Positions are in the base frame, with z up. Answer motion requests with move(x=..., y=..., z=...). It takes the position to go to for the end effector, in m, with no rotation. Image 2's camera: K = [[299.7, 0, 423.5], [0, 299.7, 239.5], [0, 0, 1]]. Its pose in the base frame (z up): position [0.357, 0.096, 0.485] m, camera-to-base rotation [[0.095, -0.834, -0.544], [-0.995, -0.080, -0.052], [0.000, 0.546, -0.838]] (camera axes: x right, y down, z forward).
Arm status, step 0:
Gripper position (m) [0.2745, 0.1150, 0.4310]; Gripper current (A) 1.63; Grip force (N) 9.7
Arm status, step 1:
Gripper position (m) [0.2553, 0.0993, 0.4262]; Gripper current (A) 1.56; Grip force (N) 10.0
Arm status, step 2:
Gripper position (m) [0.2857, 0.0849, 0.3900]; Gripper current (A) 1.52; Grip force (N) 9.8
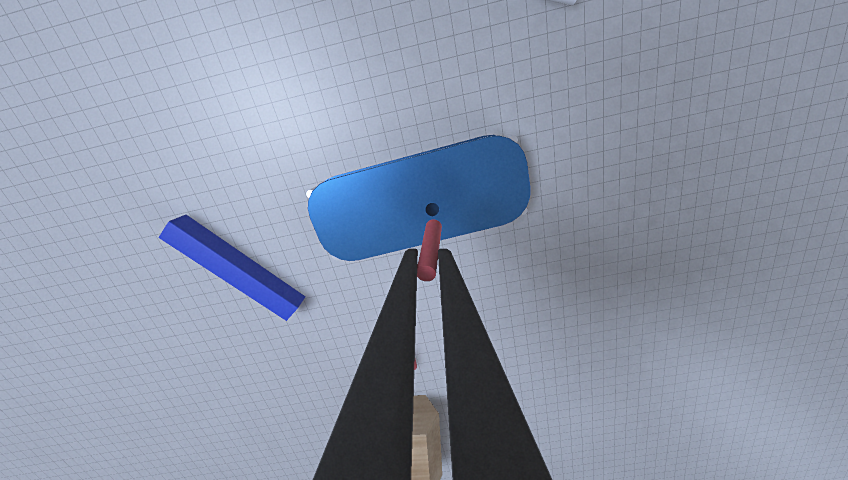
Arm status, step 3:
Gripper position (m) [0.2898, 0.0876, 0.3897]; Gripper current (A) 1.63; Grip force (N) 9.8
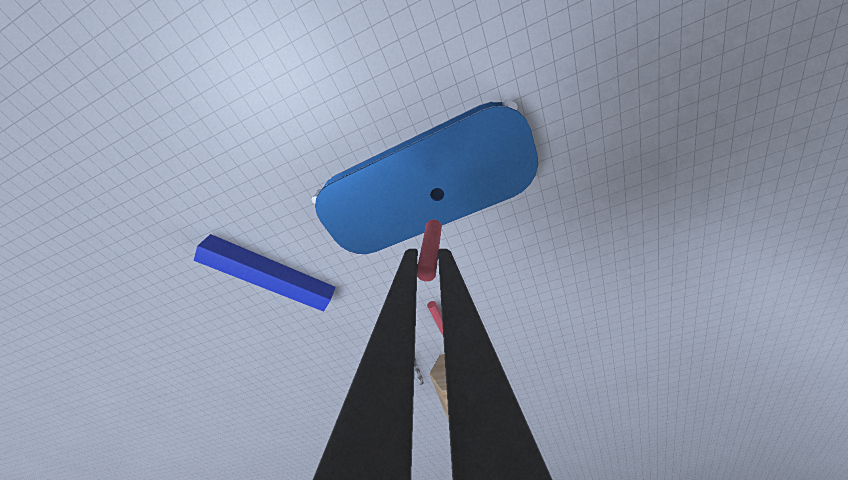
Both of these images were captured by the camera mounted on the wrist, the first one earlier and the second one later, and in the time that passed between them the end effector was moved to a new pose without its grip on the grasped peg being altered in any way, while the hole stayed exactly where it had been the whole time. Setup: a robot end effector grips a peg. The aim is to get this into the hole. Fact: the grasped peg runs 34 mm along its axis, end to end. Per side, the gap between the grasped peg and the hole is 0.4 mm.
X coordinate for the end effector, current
0.2898

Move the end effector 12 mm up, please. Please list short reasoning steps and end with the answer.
Now at [0.2898, 0.0876, 0.3897]
Move by [0.0000, 0.0000, 0.0120]
x: 0.2898 + 0.0000 = 0.2898
y: 0.0876 + 0.0000 = 0.0876
z: 0.3897 + 0.0120 = 0.4017
=> move(x=0.2898, y=0.0876, z=0.4017)

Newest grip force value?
9.8 N
